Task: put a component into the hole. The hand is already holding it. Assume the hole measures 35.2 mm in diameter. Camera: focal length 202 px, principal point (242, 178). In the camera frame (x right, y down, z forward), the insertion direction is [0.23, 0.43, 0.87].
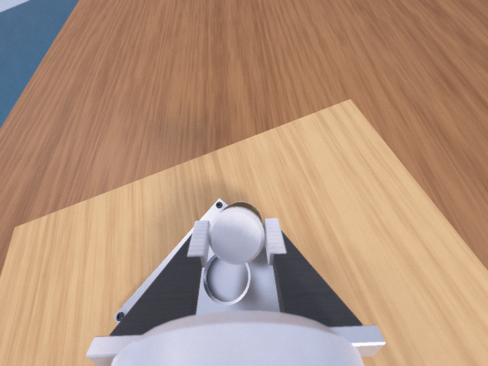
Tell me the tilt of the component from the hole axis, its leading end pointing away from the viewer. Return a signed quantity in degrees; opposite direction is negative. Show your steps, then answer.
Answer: Leading end at (240, 222)
30 mm back along its center line: (237, 232)
If it were straight, that would be at (229, 211)
The difference has a component of 14.0 px toward the viewer
At about 1.5 px/mm, that's 14.0 / 1.5 = 9.3 mm
Its rear end leans asin(9.3 / 30) = 18° that way, so its leading end points away from the viewer
Answer: 18
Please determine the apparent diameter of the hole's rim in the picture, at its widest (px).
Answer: 50 px
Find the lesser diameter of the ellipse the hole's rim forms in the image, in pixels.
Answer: 42 px
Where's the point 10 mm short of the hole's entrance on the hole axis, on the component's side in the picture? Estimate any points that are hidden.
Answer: (222, 276)
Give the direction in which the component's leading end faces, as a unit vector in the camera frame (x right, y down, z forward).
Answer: [0.06, 0.01, 1.00]
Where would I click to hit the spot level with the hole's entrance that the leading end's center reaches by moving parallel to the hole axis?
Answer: (246, 228)
